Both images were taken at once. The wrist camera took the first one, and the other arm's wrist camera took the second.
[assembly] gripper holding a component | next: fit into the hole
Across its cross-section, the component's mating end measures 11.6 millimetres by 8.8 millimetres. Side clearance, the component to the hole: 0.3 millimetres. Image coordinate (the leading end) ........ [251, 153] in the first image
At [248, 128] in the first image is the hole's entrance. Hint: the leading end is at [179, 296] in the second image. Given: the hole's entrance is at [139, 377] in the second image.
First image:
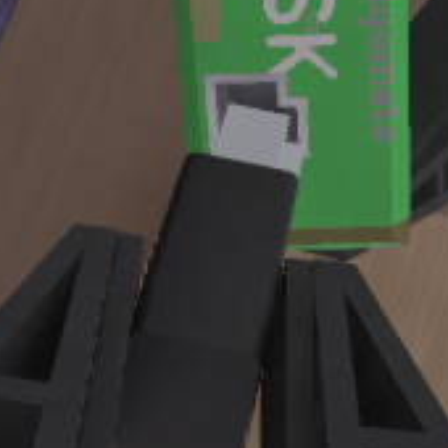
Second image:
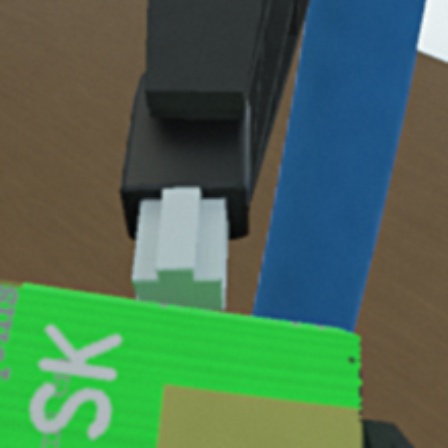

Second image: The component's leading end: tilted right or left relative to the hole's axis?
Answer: right
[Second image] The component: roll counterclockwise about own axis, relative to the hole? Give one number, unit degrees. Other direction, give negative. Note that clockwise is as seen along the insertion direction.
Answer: -12
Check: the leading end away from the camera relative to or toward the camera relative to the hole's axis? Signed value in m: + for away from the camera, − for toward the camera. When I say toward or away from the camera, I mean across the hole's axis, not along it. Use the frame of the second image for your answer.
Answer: -0.0011
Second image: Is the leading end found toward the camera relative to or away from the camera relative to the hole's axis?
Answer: toward
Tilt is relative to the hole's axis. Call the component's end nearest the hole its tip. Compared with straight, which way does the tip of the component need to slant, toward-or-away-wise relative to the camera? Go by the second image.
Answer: Away from the camera
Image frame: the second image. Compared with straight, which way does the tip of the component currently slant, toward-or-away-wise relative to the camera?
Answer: Toward the camera
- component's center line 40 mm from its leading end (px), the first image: [187, 400]
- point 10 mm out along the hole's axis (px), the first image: [243, 171]
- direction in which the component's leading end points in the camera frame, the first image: [0.09, -0.40, 0.91]
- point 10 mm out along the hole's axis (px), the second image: [148, 312]
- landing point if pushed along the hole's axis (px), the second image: [169, 377]
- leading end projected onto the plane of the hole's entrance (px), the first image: [257, 100]
